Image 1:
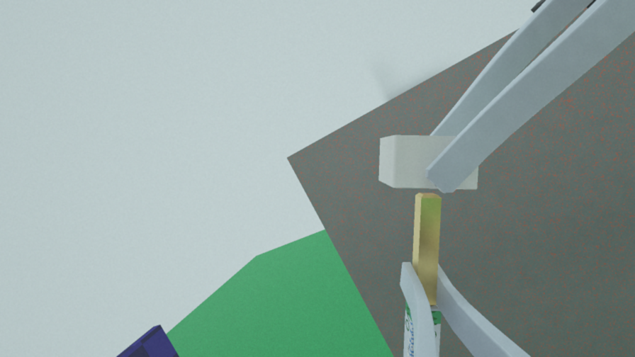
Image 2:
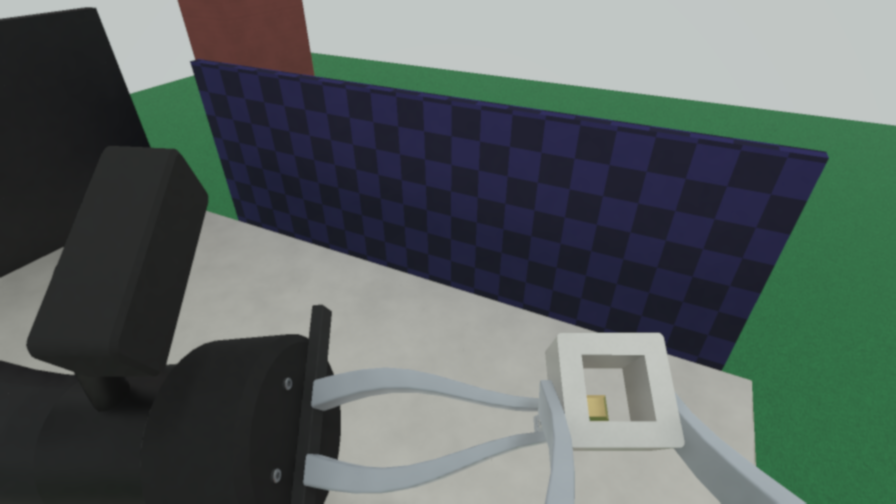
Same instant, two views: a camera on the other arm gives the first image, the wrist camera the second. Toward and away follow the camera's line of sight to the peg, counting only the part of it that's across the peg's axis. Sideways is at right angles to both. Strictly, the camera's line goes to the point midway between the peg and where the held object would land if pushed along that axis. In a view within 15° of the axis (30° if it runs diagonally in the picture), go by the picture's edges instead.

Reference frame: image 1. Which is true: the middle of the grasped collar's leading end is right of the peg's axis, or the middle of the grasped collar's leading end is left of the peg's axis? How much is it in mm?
Left, 2.3 mm
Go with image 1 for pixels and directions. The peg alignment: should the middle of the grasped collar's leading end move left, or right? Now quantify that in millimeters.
Right, 2.3 mm
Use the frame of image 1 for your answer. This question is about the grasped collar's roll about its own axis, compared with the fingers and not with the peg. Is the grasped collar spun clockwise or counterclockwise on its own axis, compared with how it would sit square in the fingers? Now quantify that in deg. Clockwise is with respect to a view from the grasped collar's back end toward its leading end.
0°
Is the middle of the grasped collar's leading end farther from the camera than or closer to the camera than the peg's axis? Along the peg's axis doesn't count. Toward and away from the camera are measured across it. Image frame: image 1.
Closer
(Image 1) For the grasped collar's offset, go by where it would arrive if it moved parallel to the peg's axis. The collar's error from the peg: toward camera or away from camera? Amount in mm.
Toward camera, 0.8 mm.
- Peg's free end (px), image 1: (428, 193)
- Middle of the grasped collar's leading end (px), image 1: (422, 184)
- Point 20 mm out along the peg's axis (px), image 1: (430, 143)
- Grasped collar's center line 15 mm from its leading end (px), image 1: (424, 147)
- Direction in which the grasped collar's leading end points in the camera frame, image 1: [-0.02, 1.00, 0.08]
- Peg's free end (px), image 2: (595, 407)
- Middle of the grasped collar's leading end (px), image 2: (598, 397)
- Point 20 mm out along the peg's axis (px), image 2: (616, 397)
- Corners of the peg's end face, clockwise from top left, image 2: (585, 397), (603, 398), (606, 416), (588, 416)
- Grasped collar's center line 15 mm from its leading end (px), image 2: (613, 389)
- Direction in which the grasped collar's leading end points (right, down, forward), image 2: [0.00, 0.43, 0.90]
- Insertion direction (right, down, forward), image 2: [0.00, 0.43, 0.90]
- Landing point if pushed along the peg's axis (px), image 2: (594, 399)
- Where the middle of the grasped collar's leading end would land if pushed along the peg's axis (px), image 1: (422, 193)
